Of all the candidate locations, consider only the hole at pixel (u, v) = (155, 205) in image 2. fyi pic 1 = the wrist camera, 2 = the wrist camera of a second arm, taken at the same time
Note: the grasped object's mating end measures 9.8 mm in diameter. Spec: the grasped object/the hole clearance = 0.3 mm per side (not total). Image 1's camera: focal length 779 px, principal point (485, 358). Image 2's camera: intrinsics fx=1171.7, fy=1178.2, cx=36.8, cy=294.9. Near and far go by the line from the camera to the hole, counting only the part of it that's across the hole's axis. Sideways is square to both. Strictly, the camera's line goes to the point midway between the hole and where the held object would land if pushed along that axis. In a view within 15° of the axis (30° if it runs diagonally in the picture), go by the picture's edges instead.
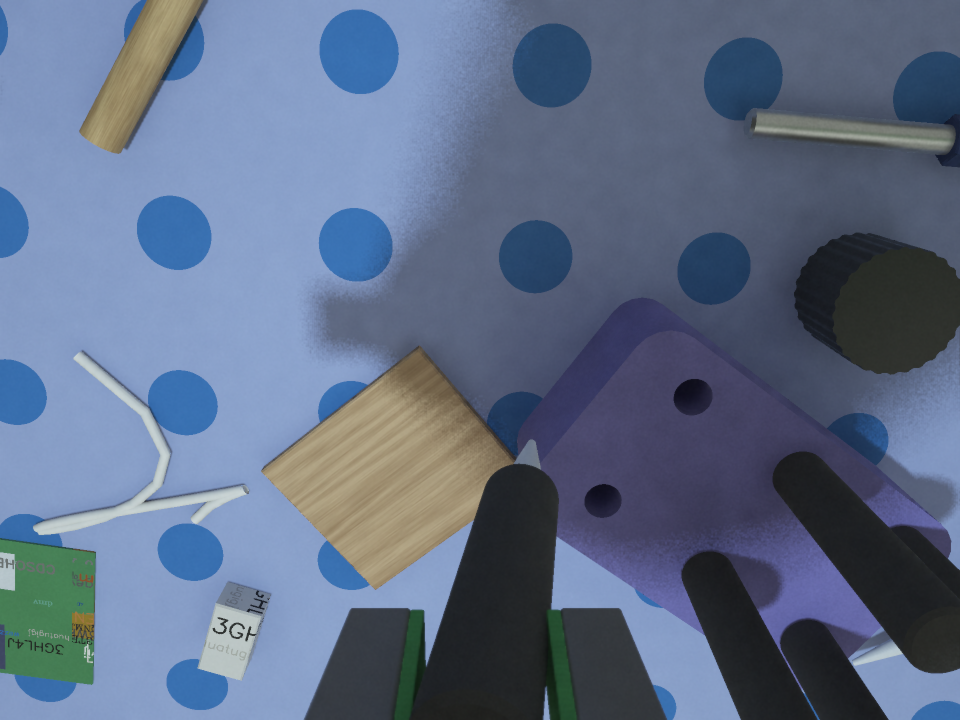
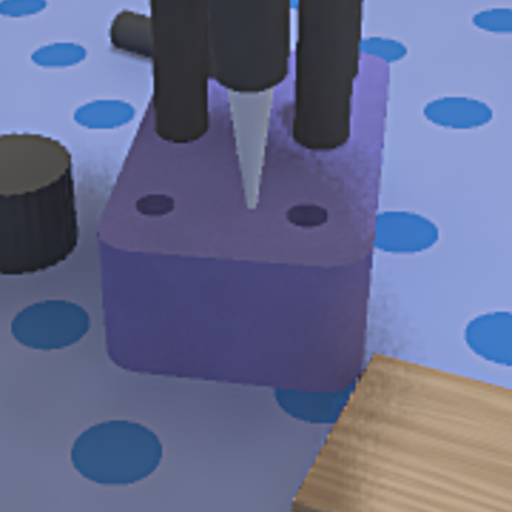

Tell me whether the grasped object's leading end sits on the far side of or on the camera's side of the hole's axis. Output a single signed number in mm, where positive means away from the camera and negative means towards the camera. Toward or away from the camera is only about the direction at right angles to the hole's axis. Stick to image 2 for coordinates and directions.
-38.0
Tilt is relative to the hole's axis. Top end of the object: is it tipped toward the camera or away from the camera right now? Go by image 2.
toward
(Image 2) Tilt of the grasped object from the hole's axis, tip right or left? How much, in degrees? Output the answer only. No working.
Right, 1 degree
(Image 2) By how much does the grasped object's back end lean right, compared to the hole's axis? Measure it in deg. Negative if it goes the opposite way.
-1
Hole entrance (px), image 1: (693, 397)
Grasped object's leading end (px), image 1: (531, 443)
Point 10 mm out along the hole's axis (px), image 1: (703, 410)
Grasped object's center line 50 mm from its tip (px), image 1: (514, 533)
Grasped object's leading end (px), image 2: (251, 205)
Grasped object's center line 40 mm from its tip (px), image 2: (250, 45)
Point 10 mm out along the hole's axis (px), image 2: (153, 170)
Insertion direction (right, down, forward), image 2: [0.10, 0.80, 0.59]
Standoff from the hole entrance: 23.5 mm
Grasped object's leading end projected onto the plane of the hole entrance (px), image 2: (250, 293)
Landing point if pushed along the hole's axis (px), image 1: (526, 407)
